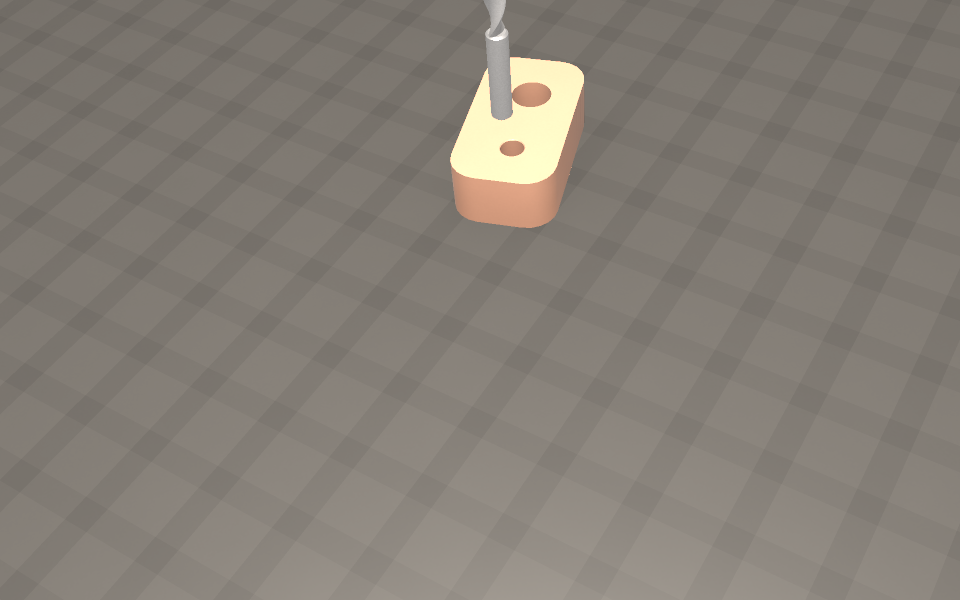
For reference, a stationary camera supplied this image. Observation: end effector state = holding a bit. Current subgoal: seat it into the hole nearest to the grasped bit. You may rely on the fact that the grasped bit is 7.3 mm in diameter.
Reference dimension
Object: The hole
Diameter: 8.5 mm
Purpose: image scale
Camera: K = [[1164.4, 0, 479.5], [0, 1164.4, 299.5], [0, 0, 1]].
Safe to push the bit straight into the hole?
Not yet. Shift the bit 3 mm right. Then guide it straight in.
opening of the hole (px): (512, 147)
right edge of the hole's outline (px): (524, 146)
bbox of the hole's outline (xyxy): [500, 139, 524, 155]
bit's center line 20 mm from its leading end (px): (498, 66)
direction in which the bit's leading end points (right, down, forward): [0.07, 0.65, 0.75]
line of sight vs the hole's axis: 49.5 deg
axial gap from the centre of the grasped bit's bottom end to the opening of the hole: 15 mm
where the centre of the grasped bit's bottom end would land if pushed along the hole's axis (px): (504, 149)
